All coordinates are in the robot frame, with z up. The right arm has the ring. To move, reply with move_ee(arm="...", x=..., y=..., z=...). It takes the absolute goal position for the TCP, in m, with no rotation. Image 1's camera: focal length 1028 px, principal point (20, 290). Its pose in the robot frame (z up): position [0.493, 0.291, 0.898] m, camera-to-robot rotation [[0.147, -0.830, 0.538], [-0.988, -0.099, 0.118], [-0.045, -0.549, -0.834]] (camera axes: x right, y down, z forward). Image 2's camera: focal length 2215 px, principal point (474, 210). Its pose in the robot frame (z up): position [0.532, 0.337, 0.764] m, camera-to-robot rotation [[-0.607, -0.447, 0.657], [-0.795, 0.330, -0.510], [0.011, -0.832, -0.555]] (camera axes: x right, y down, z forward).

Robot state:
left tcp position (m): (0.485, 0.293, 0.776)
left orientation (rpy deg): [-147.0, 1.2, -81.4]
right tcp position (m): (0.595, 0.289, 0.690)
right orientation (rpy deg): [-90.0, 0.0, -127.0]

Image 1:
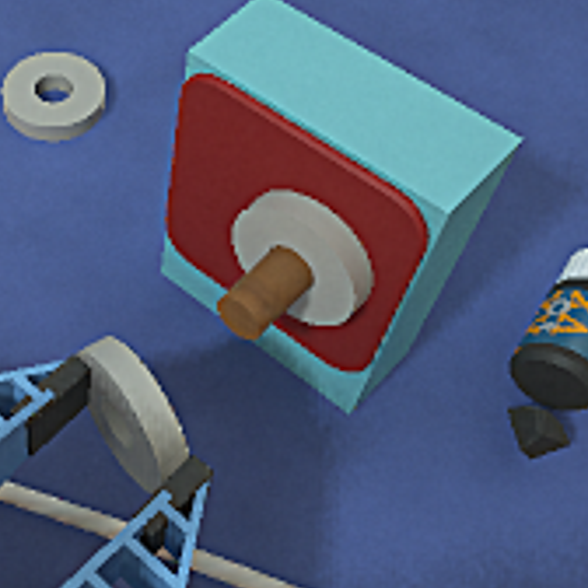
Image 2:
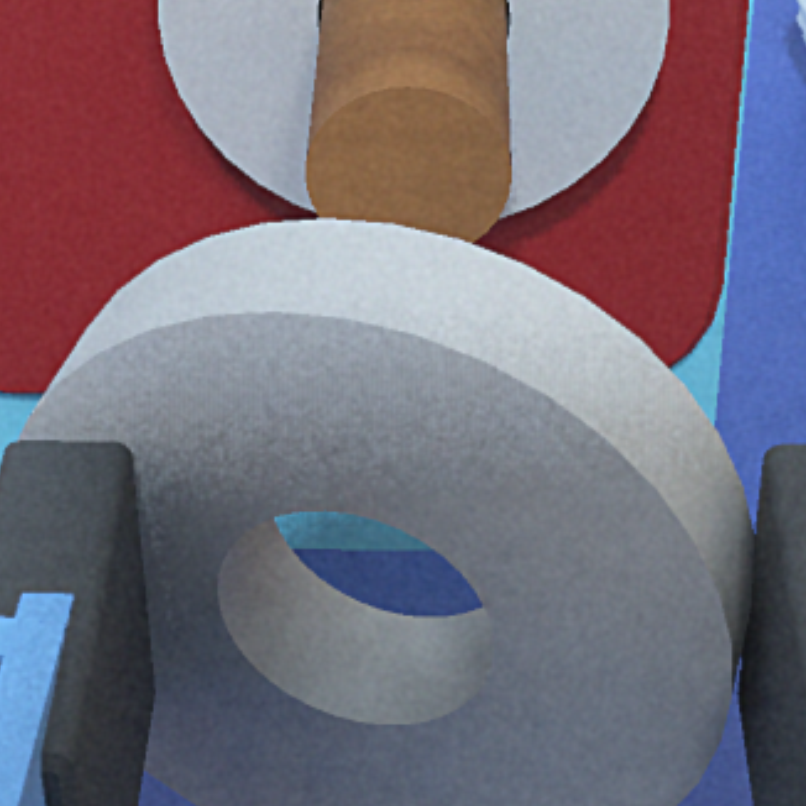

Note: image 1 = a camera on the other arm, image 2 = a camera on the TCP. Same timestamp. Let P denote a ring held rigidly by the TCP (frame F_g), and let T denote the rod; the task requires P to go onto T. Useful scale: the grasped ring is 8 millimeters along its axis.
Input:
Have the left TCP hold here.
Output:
move_ee(arm="left", x=0.485, y=0.293, z=0.776)
